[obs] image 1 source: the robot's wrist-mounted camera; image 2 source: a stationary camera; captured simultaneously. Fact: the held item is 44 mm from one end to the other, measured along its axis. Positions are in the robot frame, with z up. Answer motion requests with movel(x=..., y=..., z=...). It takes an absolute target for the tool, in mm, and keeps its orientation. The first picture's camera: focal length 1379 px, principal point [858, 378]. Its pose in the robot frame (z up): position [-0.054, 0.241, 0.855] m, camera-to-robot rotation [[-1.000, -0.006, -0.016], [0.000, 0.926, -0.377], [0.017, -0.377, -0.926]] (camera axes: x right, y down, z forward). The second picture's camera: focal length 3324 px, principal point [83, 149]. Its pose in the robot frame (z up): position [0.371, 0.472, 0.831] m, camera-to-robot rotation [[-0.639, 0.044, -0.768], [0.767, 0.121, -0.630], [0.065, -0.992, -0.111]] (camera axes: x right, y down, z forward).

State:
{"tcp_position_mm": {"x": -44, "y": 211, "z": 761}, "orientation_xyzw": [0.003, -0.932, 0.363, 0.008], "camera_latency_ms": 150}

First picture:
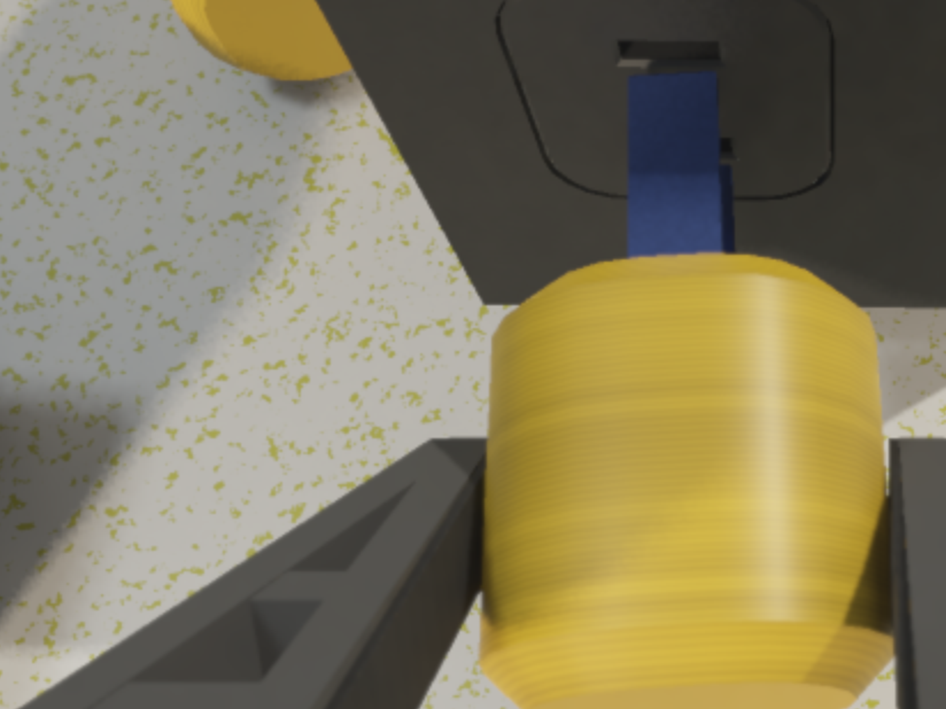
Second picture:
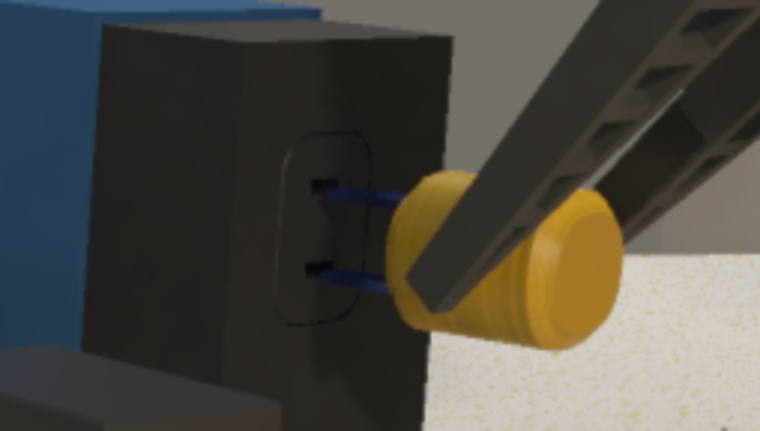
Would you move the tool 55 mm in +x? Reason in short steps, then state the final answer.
Now at {"x": -44, "y": 211, "z": 761}
Move by {"x": 55, "y": 0, "z": 0}
x: -44 + 55 = 11
y: 211 + 0 = 211
z: 761 + 0 = 761
=> movel(x=11, y=211, z=761)
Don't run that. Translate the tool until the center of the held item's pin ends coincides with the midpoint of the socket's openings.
movel(x=-44, y=210, z=762)
